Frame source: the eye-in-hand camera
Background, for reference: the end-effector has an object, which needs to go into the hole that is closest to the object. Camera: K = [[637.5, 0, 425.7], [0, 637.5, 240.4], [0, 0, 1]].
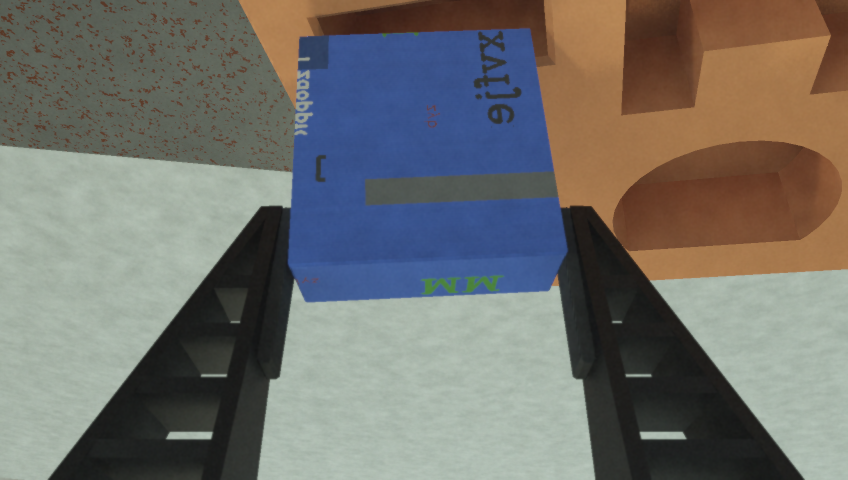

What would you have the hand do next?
Swing the object's back end 7° to the left and 7° toward the viewer, pivoting on its leading end. Twist it 13° anticlockwise, as seen from its back end. Shift the object 3 mm to the right and 1 mm toward the viewer. Then guide it straight in.
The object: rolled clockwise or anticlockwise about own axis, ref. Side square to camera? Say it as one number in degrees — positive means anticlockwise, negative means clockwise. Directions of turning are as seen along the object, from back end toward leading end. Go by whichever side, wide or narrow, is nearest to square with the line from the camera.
-2
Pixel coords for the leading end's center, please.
(415, 60)
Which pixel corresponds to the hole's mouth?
(434, 41)
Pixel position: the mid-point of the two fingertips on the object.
(426, 218)
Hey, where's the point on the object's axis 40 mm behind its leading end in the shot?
(427, 256)
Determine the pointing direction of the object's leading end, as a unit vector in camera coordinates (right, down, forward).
[-0.05, -0.89, 0.45]
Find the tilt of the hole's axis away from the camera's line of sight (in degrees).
39°
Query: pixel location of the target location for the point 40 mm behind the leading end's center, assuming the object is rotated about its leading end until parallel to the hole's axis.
(397, 240)
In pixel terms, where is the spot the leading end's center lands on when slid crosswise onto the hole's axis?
(432, 59)
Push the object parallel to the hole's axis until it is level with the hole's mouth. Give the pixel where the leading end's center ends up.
(417, 43)
